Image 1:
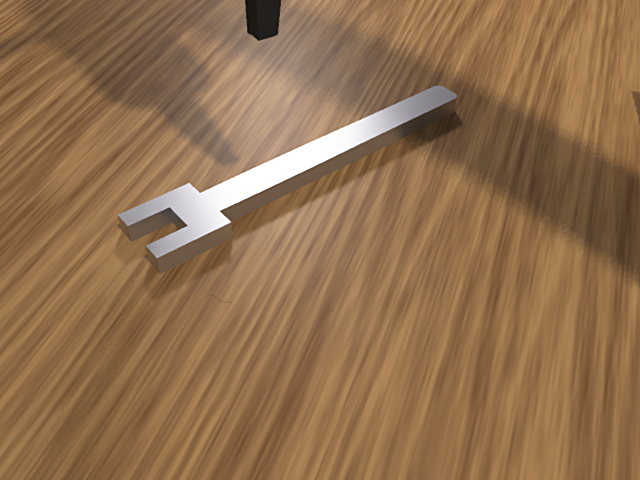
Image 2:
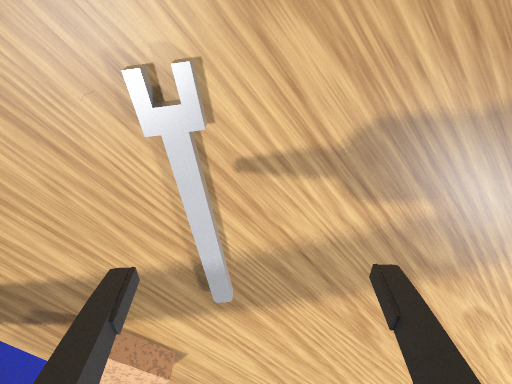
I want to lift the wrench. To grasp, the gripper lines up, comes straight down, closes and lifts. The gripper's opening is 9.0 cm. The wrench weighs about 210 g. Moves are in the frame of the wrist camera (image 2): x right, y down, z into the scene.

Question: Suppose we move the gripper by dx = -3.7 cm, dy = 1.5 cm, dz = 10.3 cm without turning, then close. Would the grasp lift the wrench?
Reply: Yes
